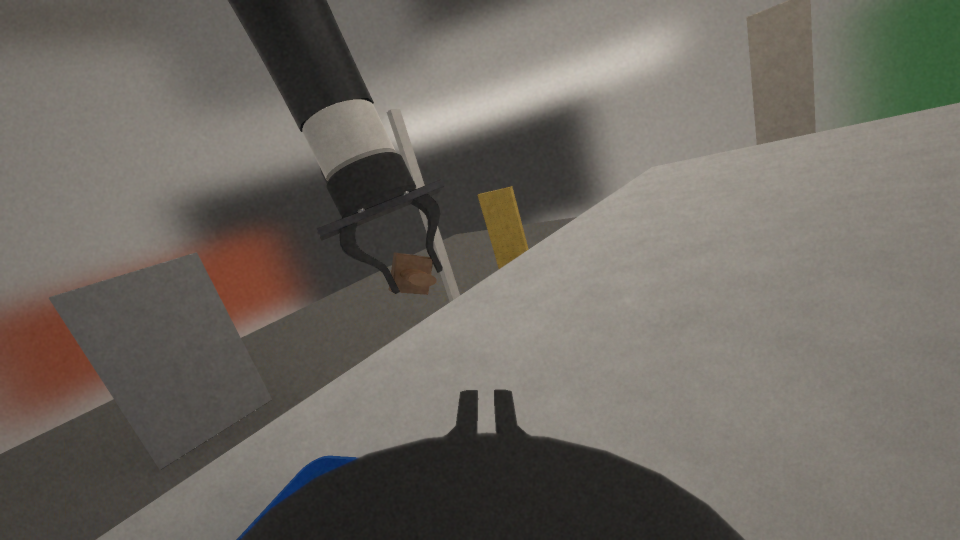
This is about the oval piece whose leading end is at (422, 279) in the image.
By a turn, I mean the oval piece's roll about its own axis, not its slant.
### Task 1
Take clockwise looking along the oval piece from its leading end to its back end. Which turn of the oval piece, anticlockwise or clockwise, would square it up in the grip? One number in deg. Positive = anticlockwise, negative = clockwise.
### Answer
32
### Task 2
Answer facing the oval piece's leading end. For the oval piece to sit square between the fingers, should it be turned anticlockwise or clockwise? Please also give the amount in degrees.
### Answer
Anticlockwise, 32°
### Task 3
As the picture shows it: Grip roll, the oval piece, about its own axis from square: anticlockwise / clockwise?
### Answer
Clockwise
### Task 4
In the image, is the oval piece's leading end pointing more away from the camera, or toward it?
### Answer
Toward
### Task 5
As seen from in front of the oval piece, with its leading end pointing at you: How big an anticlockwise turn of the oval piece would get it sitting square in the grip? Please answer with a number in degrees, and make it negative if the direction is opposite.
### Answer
32
